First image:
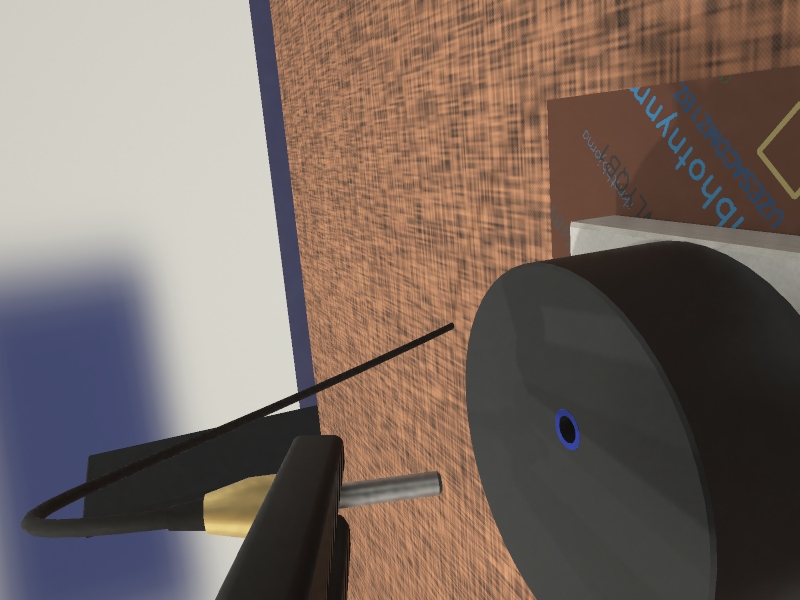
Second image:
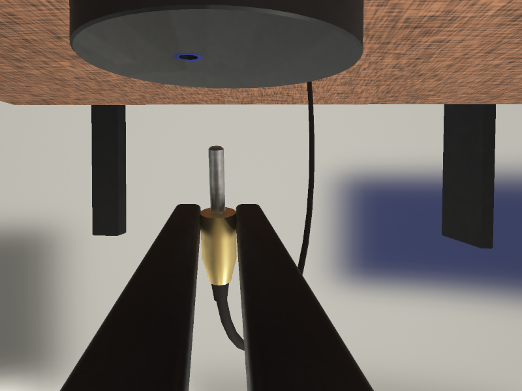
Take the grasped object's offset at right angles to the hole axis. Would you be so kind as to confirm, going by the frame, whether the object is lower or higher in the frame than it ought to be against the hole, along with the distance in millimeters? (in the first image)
Lower, 3 mm

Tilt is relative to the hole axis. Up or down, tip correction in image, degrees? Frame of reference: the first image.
Up 7°

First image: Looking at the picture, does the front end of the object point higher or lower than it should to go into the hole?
lower

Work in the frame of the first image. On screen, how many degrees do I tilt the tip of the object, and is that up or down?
7°, up

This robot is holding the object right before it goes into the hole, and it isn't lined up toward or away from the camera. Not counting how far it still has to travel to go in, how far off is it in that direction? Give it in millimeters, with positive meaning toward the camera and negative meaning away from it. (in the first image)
-7 mm

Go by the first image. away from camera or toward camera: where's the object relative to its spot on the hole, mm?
away from camera, 7 mm

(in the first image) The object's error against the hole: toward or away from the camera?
Away

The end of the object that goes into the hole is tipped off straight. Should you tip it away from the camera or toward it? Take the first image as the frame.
away
